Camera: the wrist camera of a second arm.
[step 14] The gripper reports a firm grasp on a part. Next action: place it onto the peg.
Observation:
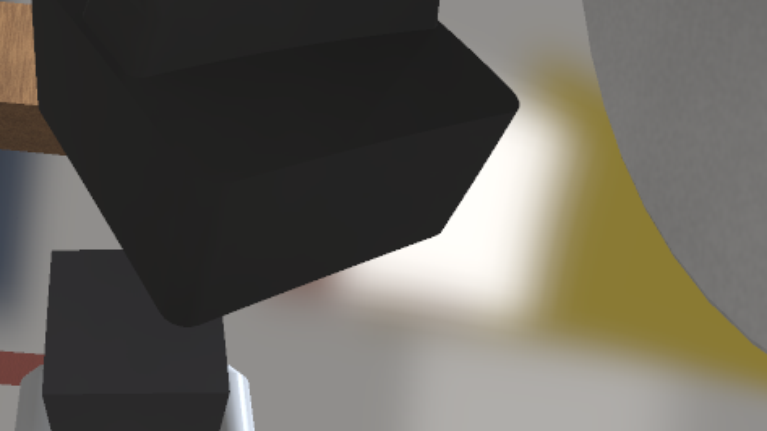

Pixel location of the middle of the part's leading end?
(240, 156)
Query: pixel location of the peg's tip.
(134, 315)
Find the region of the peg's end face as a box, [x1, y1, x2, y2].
[41, 249, 230, 394]
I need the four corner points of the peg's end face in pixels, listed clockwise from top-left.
(51, 250), (215, 249), (230, 392), (41, 394)
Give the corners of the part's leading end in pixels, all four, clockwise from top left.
(31, 100), (282, 43), (450, 232), (172, 337)
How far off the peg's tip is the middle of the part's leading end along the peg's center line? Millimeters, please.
16.4 mm
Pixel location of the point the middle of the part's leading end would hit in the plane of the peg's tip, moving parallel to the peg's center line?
(219, 282)
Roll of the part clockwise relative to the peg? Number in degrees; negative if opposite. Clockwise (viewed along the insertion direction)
-25
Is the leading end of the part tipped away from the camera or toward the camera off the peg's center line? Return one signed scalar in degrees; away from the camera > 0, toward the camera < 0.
3
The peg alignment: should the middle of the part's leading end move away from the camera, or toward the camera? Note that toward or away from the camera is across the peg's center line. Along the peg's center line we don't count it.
Toward
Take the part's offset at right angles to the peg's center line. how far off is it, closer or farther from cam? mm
farther, 5.0 mm
